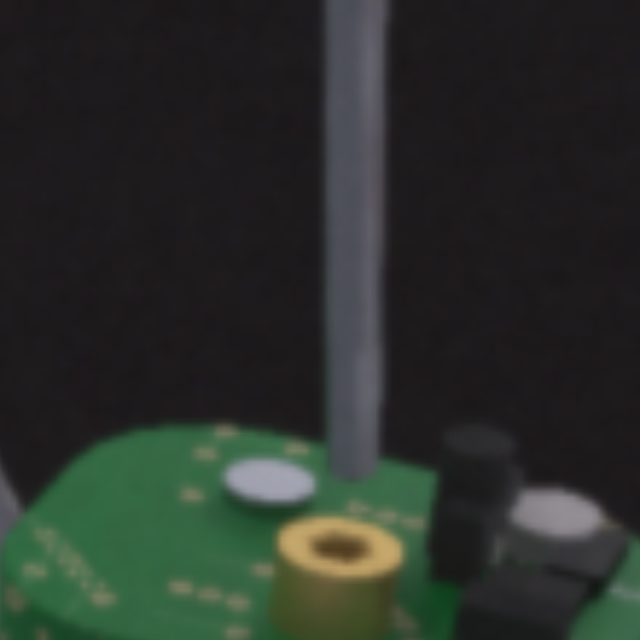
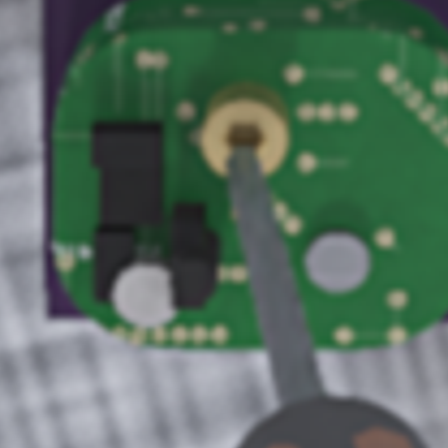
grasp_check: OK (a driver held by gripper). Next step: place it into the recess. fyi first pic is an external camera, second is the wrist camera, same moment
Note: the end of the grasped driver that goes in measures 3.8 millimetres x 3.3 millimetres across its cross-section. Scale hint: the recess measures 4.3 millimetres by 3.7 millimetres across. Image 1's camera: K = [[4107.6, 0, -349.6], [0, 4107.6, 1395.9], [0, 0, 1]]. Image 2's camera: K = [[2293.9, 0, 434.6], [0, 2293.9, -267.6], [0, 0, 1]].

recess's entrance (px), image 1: [340, 546]
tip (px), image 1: [352, 471]
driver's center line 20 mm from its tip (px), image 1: [354, 199]
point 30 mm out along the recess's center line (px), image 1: [407, 129]
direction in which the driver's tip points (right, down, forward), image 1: [0.11, 0.75, 0.65]
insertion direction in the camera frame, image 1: [-0.04, 0.78, 0.62]
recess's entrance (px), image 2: [244, 140]
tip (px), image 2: [242, 161]
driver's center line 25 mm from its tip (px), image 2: [262, 240]
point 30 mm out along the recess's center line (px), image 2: [231, 265]
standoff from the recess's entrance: 5.7 mm
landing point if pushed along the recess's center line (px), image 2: [244, 140]
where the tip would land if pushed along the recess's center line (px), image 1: [340, 547]

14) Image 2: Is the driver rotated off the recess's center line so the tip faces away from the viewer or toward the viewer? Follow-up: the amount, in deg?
away, 7 degrees

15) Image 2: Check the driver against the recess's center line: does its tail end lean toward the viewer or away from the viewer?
toward

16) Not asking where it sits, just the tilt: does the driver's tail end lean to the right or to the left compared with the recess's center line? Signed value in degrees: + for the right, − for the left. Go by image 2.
6

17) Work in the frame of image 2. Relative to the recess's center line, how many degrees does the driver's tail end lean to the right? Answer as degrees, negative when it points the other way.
6

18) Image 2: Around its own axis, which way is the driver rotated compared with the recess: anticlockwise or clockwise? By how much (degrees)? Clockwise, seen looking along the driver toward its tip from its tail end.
Can't tell exactly from this view: somewhere between 12 degrees clockwise and 18 degrees anticlockwise. I'd look again from closer, or from another side.

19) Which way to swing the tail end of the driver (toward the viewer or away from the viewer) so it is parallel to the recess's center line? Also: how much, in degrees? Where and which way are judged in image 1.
away, 4 degrees
